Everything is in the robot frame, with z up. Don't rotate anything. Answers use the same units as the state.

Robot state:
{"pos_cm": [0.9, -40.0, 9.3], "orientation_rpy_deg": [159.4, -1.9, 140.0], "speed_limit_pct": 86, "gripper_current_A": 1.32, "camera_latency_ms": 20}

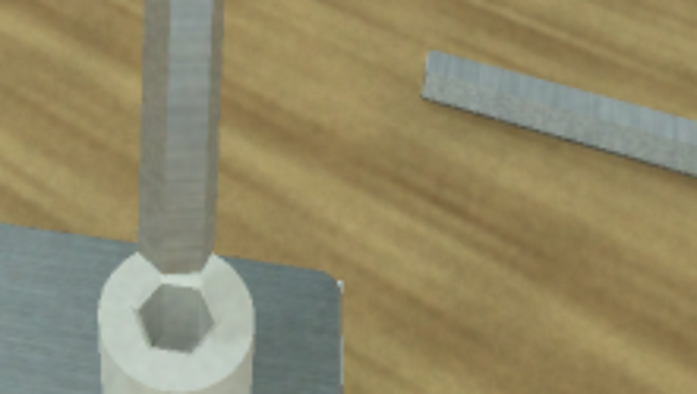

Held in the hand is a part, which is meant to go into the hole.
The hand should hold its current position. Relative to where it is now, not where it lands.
[0.0, 0.0, 0.0]
